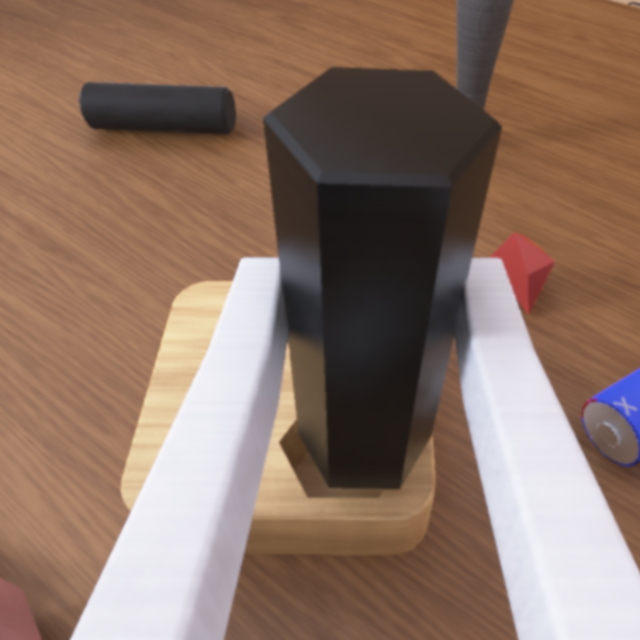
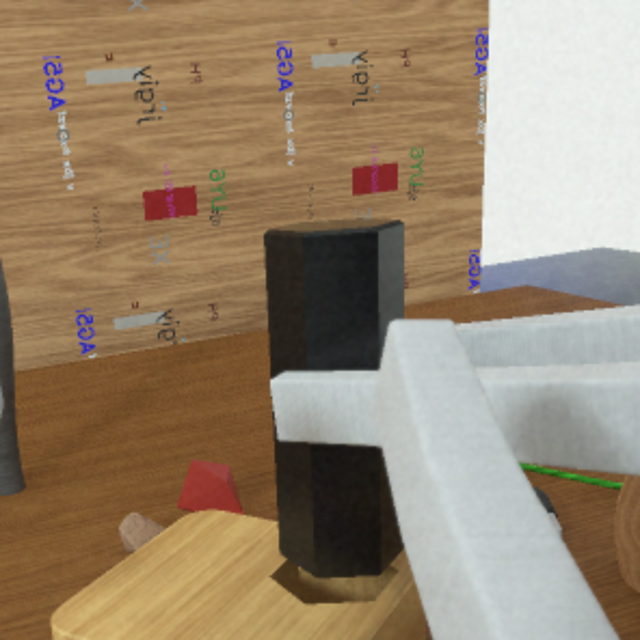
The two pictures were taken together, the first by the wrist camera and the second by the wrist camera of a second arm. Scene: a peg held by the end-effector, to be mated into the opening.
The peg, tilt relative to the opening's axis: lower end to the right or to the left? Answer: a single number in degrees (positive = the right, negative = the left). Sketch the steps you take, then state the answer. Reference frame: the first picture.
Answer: Lower end at (364, 437)
50 mm back along its center line: (371, 328)
If it were straight, that would be at (363, 331)
The difference has a component of 8.4 px to the right
At about 4.27 px/mm, that's 8.4 / 4.27 = 2.0 mm
Its top leans asin(2.0 / 50) = 2° that way, so its lower end points to the left
So: -2

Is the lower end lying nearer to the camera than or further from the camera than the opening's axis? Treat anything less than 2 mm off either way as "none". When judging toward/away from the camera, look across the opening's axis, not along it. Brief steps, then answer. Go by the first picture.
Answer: The first picture: lower end at (364, 437), opening at (345, 442)
The second picture: lower end at (341, 554), opening at (333, 573)
Let g be the gap along the axis, d the offset away from the first picture's camera, and s the offset to the right in the first picture
s ≈ 6.0 mm
In the first picture it looks 1.2 mm out along the axis: 0.48 g + 0.88 d - 0.03 s = 1.2
In the second picture it looks 6.1 mm out along the axis: 0.87 g + 0.18 d + 0.46 s = 6.1
Solving: g = 4.0 mm, d = -0.6 mm
So: none

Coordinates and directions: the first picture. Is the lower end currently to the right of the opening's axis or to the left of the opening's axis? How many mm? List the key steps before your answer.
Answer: Lower end at (364, 437), opening at (345, 442)
Gap along the axis ≈ 4.0 mm
Pushed straight in, it lands at (365, 443)
Its miss has a component of 19.7 px to the right
Scale that way ≈ 3.27 px/mm
Offset = 19.7 / 3.27 = 6.0 mm
So: 6.0 mm right

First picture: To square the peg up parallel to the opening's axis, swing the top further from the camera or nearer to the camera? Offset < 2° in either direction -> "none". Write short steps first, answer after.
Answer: If it were straight, the peg would be seen about 29° from end-on
It's seen about 30° from end-on
Its top leans 30 - 29 = 1° further from the camera, so its lower end points nearer to the camera
So: none
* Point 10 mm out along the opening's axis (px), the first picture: (344, 426)
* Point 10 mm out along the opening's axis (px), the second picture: (332, 545)
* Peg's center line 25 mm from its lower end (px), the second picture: (340, 482)
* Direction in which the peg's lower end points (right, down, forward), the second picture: [0.08, 0.95, 0.31]
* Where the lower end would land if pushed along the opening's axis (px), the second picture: (342, 565)
